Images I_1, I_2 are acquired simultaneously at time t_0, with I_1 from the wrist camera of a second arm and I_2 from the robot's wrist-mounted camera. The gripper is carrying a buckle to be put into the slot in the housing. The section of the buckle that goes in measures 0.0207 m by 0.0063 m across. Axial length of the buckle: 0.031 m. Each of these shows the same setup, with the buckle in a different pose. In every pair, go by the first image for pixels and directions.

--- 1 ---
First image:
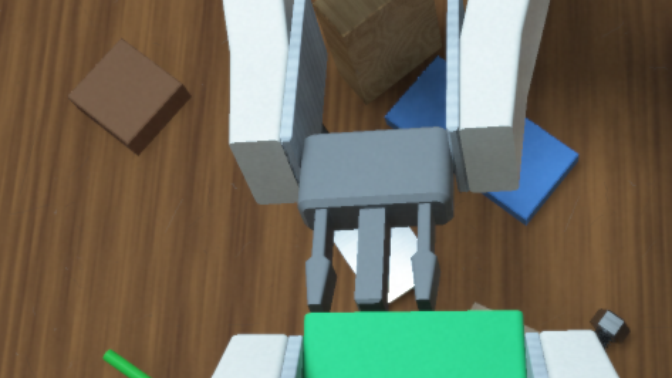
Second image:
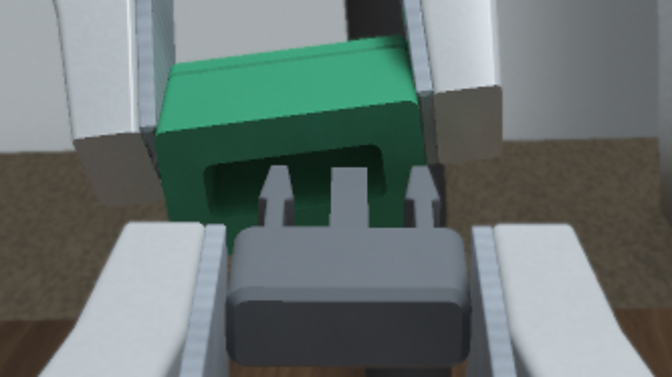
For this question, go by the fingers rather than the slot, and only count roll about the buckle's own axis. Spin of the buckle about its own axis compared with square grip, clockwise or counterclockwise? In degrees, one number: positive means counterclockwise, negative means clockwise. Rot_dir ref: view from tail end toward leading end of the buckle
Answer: 0

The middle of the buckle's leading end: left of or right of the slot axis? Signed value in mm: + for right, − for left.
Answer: -7

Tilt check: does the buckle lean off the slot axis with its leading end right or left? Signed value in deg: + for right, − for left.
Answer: -2

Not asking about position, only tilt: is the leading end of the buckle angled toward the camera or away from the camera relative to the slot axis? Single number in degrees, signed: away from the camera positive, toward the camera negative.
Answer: -1
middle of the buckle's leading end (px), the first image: (371, 311)

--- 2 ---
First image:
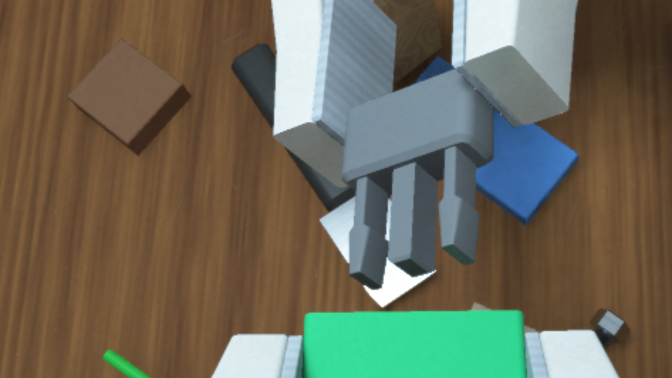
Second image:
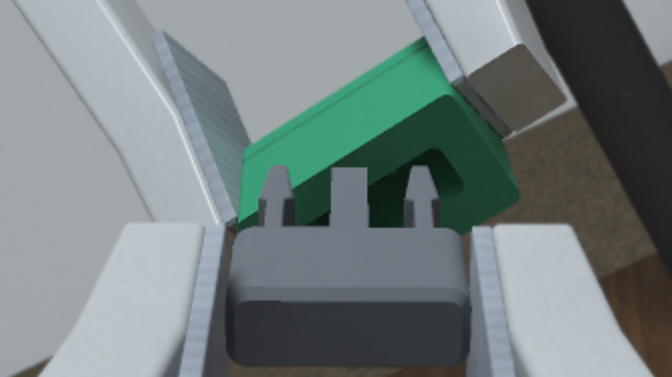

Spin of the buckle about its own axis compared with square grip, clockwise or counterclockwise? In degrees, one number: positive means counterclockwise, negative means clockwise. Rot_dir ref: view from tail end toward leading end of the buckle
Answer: 0

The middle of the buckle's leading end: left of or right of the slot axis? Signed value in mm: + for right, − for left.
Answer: 0

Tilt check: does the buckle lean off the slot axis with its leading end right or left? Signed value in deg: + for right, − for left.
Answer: -3

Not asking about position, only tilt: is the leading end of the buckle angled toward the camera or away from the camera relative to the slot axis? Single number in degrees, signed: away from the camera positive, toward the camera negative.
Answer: -1

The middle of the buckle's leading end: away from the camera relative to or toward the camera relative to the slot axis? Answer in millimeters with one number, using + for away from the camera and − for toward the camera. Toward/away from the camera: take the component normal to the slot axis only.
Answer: -8
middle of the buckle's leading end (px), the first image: (411, 268)

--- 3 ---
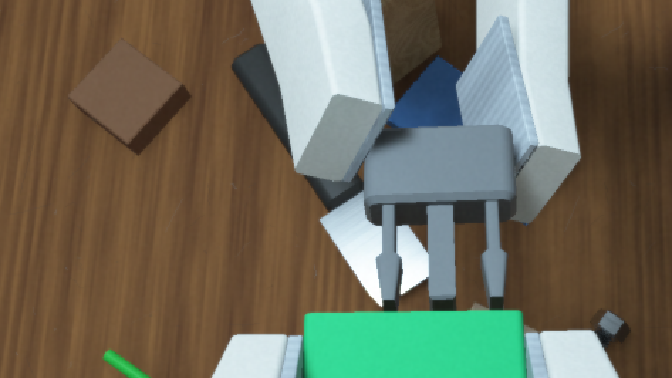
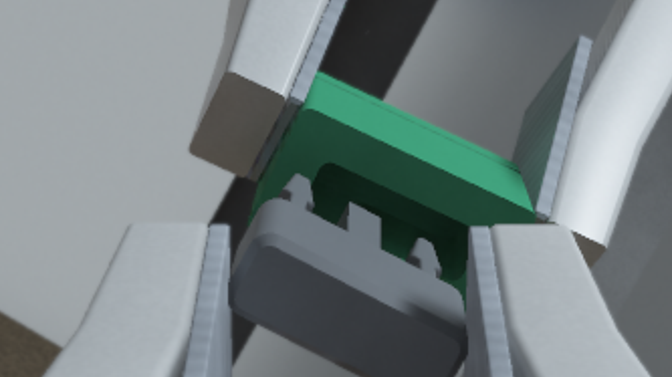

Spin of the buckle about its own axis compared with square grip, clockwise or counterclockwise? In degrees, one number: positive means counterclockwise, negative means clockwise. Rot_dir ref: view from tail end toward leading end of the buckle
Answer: -28

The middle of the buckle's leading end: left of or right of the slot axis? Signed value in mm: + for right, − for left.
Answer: 4

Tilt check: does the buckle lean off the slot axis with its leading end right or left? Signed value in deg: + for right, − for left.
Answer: 0

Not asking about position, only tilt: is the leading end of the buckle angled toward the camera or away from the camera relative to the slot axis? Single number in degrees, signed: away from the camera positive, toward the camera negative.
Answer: 0

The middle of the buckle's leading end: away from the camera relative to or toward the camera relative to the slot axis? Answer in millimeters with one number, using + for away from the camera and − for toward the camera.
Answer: 2
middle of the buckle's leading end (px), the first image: (443, 307)

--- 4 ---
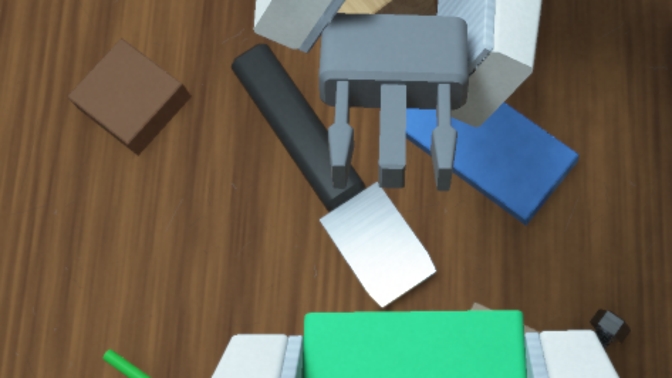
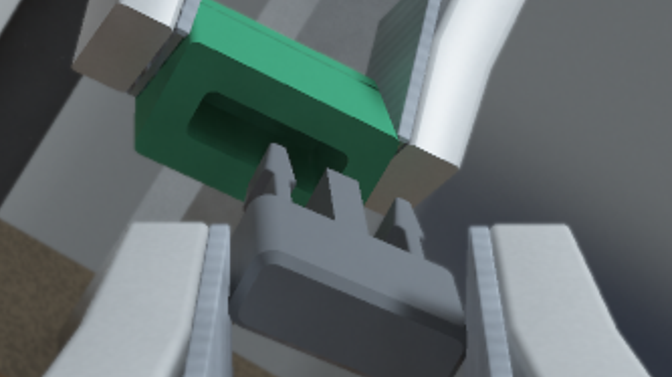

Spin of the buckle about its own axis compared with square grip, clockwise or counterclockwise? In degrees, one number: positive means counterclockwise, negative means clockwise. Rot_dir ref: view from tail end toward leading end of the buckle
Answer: -27

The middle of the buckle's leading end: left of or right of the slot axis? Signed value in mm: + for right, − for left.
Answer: -3

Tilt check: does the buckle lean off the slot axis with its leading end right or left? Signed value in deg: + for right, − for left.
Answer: -1

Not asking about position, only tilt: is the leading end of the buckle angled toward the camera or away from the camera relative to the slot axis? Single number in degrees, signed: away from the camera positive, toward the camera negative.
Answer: -2

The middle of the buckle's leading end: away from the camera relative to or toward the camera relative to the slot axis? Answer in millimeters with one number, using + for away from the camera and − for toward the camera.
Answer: -6
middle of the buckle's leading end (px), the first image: (391, 178)

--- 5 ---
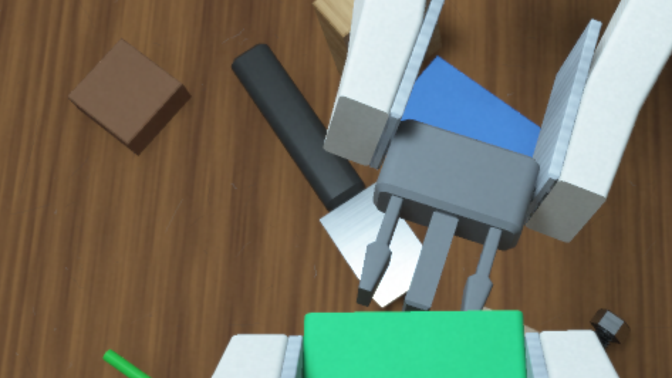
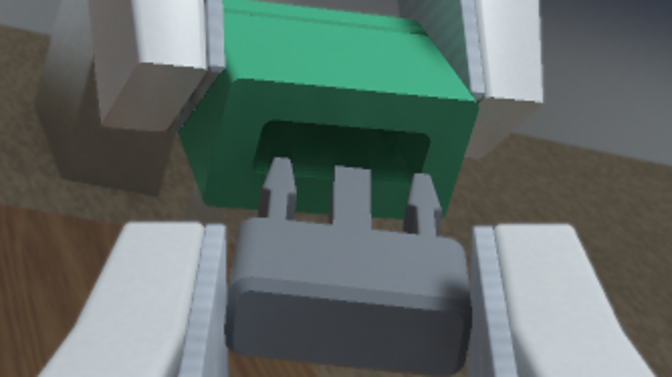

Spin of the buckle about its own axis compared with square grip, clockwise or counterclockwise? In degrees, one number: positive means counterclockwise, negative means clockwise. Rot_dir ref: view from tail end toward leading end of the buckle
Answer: -7

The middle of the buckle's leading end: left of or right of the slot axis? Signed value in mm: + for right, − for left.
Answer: 0

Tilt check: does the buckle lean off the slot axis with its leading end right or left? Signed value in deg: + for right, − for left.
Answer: -17

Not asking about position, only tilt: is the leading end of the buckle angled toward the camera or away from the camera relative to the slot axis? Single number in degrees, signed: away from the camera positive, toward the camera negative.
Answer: 2

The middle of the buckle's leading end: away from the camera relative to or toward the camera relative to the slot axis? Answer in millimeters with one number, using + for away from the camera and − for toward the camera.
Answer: 2
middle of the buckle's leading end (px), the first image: (414, 313)

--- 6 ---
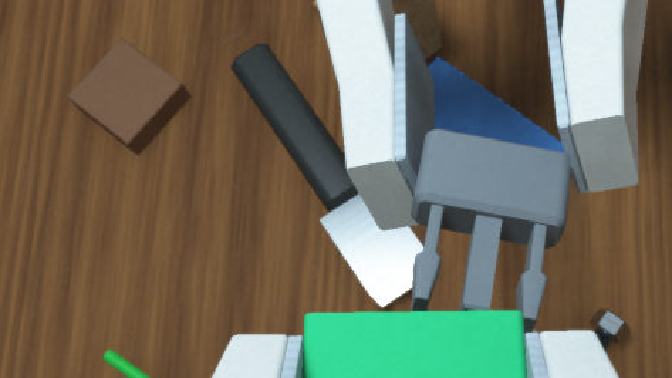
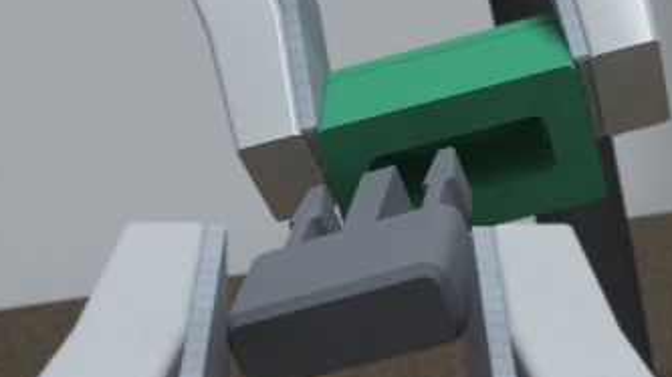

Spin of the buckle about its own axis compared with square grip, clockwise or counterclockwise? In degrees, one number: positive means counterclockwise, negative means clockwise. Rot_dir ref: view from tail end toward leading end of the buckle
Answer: 23

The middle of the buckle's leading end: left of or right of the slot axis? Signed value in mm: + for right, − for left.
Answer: 9

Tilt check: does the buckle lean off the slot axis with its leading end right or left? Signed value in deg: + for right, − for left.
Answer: -10

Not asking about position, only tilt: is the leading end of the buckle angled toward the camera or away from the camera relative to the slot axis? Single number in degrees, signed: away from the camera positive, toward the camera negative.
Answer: -3
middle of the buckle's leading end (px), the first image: (473, 317)
